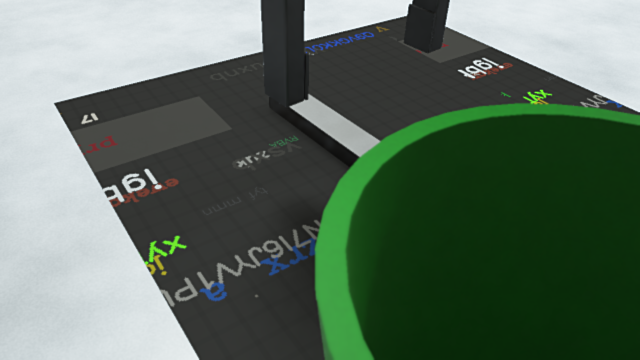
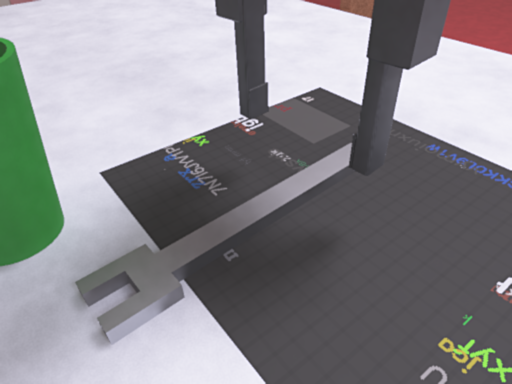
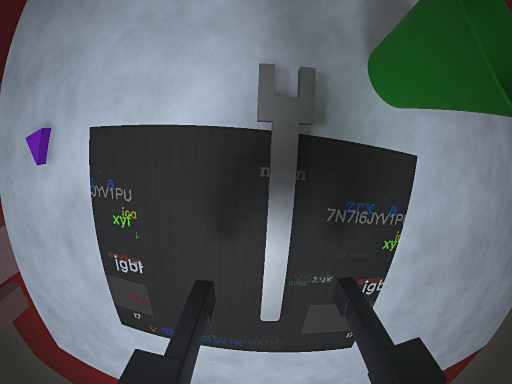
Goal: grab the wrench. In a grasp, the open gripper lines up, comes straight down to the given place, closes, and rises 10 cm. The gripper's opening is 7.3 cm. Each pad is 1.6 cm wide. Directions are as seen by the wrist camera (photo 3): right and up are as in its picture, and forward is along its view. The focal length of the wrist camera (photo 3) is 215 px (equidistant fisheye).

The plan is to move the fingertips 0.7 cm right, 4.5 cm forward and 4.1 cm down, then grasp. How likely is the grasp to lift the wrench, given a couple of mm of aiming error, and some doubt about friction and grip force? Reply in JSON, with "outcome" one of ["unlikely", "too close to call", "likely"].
{"outcome": "too close to call"}

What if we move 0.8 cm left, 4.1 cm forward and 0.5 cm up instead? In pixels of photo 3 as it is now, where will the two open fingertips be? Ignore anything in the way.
(213, 261) and (307, 260)

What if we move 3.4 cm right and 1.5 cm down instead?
(270, 312) and (377, 301)
